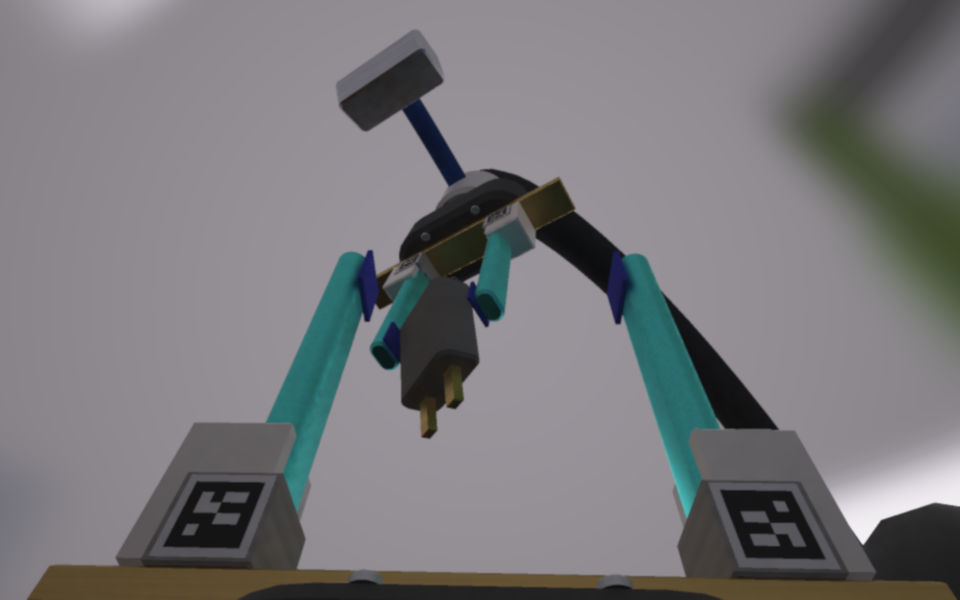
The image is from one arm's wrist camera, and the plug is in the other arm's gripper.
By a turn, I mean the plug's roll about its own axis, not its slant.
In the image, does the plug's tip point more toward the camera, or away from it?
toward
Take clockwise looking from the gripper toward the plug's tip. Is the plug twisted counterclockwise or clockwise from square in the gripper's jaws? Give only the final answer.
clockwise
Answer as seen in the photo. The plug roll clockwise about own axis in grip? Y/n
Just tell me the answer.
no
